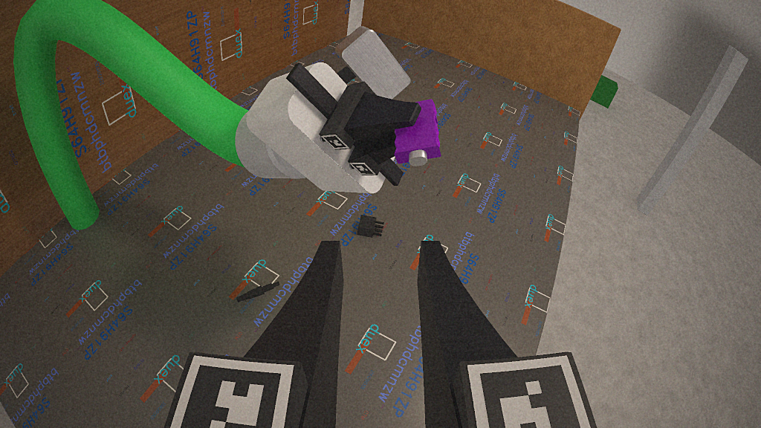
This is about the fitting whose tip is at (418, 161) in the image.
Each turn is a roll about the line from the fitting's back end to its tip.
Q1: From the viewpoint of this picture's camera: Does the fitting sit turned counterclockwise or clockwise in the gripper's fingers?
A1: clockwise
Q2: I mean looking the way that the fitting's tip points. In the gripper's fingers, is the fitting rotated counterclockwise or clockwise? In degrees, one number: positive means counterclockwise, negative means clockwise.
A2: +16.7
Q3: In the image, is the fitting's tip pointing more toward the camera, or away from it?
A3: toward
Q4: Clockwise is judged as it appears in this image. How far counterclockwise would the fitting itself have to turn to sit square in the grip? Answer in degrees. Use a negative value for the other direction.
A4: +16.7
